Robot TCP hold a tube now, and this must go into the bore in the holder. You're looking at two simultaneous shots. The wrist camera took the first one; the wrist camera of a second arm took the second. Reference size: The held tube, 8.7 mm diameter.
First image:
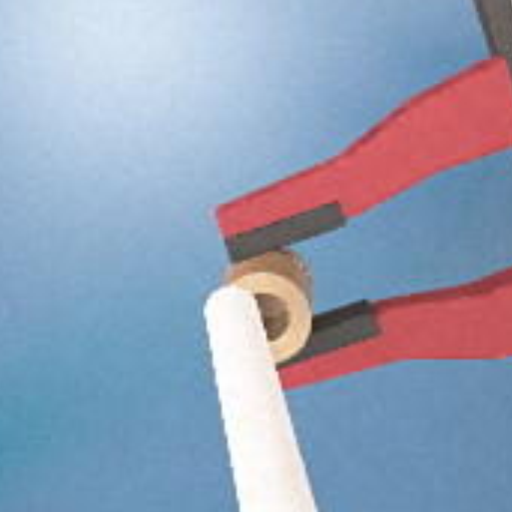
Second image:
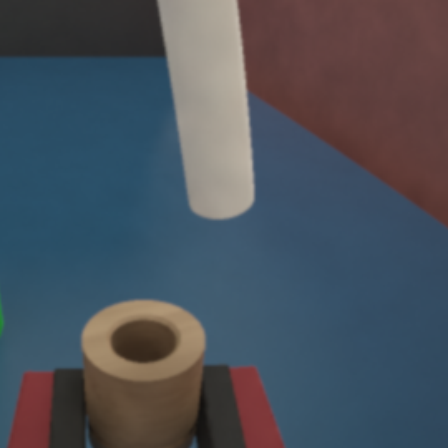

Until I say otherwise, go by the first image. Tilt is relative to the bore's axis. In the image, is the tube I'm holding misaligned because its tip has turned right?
No
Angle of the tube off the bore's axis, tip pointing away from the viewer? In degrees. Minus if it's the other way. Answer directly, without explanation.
-5
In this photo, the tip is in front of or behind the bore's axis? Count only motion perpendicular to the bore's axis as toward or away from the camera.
In front
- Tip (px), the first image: (231,310)
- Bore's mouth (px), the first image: (262,319)
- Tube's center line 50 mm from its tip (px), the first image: (270,479)
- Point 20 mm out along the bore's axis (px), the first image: (257,357)
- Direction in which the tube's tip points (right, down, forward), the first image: [-0.13, -0.32, 0.94]
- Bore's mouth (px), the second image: (143,337)
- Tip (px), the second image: (221,198)
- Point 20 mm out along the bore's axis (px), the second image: (145,224)
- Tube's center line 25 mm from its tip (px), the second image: (200,19)
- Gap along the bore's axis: 23.1 mm
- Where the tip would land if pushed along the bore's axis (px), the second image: (210,330)
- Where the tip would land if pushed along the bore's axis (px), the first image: (241,271)
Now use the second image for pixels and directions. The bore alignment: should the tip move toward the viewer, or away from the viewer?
Toward
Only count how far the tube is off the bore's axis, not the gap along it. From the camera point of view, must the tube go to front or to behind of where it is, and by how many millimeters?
To front, 2.4 mm
